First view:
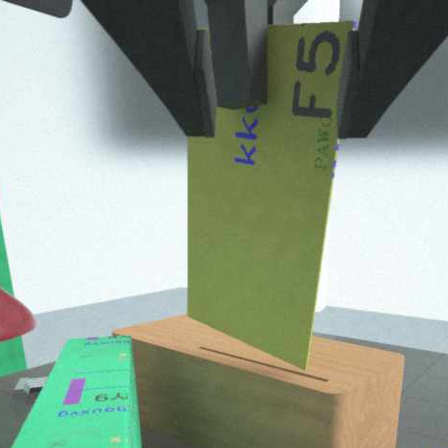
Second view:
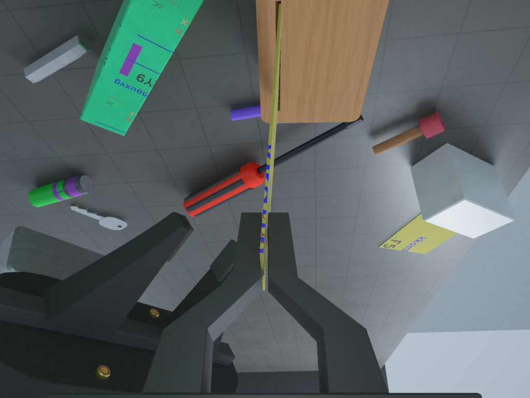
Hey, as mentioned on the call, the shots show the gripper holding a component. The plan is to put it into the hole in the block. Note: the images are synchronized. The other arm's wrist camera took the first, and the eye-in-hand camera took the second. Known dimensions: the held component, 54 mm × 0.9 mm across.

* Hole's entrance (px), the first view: x=256, y=362
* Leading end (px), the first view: x=241, y=341
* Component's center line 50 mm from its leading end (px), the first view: x=251, y=181
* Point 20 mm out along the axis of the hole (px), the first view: x=256, y=302
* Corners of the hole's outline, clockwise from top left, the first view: x=198, y=348, x=201, y=346, x=328, y=379, x=324, y=381
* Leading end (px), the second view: x=278, y=60
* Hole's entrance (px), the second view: x=278, y=63
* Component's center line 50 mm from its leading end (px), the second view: x=270, y=173
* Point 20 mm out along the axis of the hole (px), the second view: x=279, y=97
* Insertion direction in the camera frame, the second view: [0.00, -0.84, 0.54]
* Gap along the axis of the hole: 6.1 mm
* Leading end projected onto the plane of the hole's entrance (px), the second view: x=278, y=50
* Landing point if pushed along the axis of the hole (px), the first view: x=241, y=358
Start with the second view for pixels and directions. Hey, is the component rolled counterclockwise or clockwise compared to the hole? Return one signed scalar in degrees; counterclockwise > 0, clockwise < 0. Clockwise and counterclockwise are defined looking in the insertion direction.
-1
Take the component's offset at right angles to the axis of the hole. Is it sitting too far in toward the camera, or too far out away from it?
Too far in toward the camera
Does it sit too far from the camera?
No.
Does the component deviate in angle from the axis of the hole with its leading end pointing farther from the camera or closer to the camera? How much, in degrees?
Closer, 9 deg
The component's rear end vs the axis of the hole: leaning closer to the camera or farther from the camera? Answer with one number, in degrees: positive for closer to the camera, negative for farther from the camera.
-9
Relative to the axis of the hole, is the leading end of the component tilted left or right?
Right
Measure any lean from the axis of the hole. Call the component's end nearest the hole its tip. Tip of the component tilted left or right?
Right
